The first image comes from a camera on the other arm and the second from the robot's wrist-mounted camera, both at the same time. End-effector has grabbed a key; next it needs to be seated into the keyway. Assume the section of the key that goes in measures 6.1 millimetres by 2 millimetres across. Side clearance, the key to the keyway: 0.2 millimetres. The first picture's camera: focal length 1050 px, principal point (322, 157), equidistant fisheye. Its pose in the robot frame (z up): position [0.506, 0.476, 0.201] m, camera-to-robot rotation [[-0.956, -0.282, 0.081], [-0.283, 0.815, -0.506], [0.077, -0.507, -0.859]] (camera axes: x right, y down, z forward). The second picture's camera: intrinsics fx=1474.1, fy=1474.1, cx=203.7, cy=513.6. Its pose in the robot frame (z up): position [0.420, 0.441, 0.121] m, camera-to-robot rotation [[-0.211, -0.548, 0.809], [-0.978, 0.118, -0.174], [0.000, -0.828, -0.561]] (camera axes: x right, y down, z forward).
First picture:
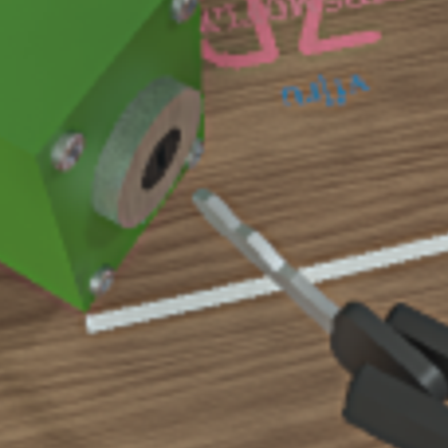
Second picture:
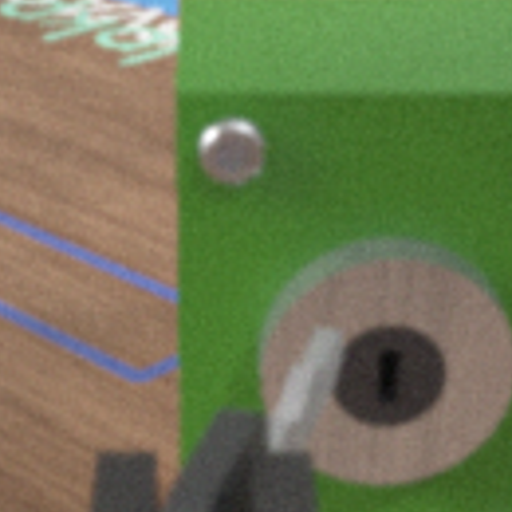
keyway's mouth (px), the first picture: (161, 159)
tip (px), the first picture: (197, 194)
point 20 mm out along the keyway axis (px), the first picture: (263, 213)
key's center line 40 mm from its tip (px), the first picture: (386, 368)
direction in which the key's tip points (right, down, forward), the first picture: [-0.71, -0.61, 0.35]
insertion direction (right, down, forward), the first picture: [-0.88, -0.45, 0.19]
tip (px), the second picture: (332, 340)
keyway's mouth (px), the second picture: (388, 377)
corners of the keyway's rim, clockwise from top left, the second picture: (379, 349), (402, 349), (397, 404), (375, 404)
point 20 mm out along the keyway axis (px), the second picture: (411, 482)
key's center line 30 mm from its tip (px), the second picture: (250, 501)
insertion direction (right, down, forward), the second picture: [0.00, -0.56, 0.83]
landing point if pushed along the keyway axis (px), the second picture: (323, 283)
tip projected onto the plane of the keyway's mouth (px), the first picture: (132, 159)
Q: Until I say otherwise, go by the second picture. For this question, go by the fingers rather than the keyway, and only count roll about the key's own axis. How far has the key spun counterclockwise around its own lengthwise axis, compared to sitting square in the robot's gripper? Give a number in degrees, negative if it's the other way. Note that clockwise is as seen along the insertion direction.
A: 0
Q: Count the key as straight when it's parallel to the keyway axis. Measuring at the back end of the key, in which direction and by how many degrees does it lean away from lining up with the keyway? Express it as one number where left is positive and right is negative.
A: +15°
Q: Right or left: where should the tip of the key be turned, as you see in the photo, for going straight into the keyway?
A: left
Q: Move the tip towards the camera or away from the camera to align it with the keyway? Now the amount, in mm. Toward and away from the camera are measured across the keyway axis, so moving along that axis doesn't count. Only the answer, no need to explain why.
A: away, 12 mm
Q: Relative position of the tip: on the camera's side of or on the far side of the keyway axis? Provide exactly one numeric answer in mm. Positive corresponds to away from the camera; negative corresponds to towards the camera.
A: -12
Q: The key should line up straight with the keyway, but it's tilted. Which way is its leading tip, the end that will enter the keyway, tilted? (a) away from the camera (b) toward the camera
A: a
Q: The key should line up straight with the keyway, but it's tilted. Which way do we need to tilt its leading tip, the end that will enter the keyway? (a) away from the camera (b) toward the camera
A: b
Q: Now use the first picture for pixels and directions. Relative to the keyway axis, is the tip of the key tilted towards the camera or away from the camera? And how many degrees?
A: away, 9°
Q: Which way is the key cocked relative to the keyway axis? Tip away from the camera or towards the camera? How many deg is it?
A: away, 9°
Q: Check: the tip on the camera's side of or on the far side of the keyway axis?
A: camera's side
